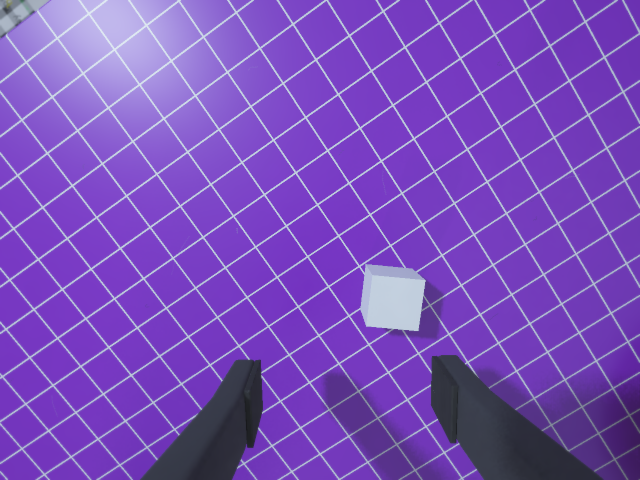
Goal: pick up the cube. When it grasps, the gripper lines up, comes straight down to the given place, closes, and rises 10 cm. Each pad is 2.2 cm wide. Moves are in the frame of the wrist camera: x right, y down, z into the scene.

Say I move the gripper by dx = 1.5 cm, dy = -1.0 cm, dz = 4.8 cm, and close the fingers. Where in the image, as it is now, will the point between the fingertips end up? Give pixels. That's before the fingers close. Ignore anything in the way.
[368, 330]

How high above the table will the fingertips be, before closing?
1.1 cm

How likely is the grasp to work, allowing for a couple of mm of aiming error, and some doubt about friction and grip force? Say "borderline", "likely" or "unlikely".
borderline
